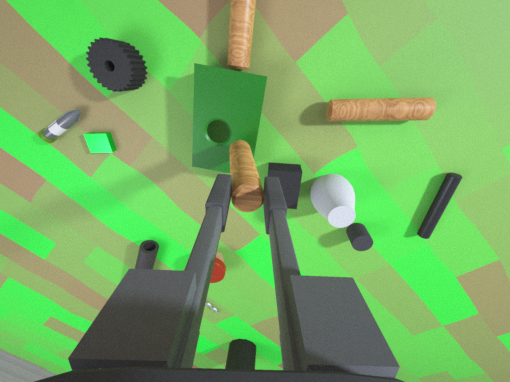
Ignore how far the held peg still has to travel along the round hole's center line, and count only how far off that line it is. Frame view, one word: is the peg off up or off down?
down
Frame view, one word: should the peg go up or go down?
up
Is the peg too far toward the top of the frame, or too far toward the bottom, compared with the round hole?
Too far toward the bottom
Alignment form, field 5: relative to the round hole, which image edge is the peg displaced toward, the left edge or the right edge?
Right edge
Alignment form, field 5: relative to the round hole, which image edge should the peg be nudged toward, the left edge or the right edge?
Left edge
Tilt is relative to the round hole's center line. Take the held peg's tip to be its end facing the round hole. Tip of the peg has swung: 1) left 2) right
1
